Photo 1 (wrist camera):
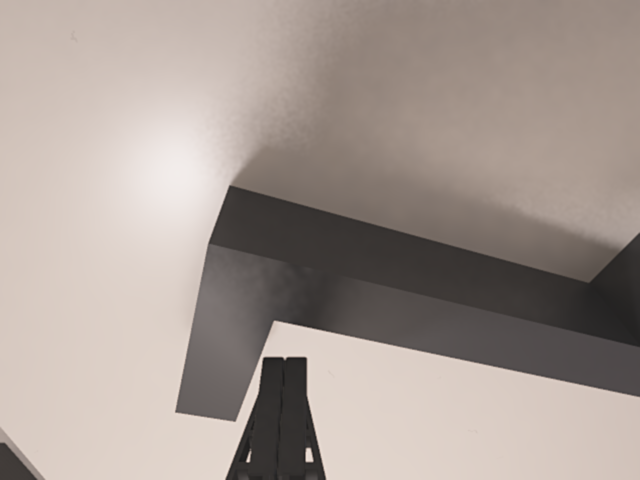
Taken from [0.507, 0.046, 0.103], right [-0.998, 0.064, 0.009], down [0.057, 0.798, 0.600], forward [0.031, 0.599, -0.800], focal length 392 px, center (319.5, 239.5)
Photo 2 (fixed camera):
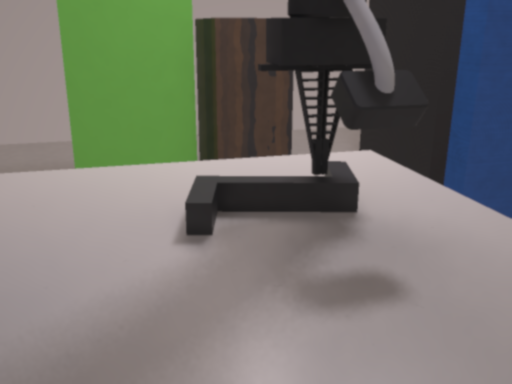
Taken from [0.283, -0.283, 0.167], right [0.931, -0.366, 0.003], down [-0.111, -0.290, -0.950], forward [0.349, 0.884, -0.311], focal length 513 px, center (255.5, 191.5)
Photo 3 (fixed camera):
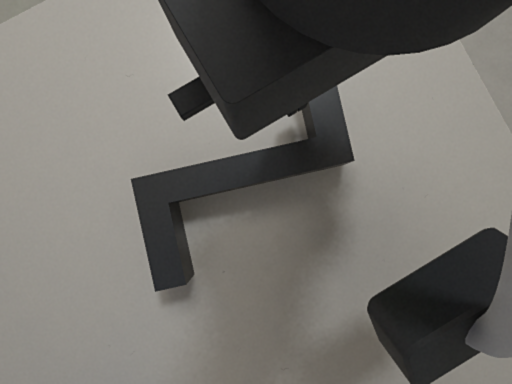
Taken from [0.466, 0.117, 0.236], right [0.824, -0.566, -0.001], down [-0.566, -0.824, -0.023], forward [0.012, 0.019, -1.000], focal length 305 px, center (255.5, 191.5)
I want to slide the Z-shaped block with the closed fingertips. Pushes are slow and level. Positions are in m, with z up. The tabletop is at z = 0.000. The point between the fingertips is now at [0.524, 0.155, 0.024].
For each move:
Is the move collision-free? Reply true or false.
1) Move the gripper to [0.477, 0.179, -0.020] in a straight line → false
